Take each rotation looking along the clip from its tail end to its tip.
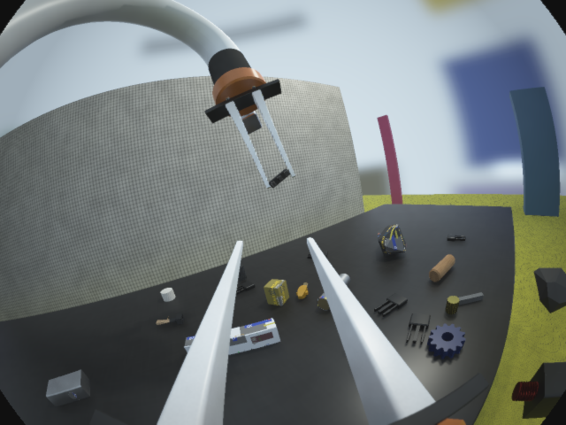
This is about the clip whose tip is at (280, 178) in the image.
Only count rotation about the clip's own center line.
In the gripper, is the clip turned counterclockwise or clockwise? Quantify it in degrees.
Clockwise, 16°

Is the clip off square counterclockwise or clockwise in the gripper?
Clockwise
